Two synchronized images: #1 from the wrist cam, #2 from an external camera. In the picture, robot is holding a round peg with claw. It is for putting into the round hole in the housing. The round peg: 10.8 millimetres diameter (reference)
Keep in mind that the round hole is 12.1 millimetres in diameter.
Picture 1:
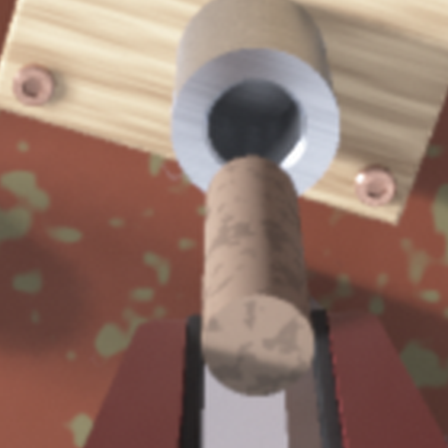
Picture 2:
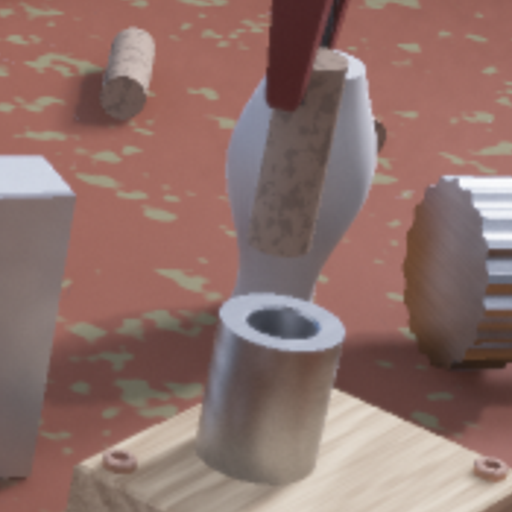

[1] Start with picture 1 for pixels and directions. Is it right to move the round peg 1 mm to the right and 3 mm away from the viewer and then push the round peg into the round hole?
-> Not yet. That move goes the wrong way. Shift the round peg 1 mm to the right and 3 mm toward the viewer. Then push it straight in.
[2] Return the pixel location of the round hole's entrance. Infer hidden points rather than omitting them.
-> x=255, y=128
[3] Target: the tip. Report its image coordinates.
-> x=251, y=199
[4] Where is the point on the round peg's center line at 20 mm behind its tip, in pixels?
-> x=255, y=280
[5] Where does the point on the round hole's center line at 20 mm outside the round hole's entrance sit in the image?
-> x=258, y=195
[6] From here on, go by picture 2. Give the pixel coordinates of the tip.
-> x=278, y=243
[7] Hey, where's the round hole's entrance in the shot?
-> x=282, y=322
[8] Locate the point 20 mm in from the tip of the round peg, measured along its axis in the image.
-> x=300, y=133
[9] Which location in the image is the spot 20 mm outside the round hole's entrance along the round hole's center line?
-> x=304, y=215
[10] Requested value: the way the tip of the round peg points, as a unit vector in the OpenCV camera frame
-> [-0.10, 0.86, 0.50]
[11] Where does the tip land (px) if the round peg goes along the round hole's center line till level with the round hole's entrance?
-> x=263, y=315
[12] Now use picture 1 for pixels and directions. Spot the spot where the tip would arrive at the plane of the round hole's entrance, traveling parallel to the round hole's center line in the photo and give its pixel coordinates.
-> x=250, y=154
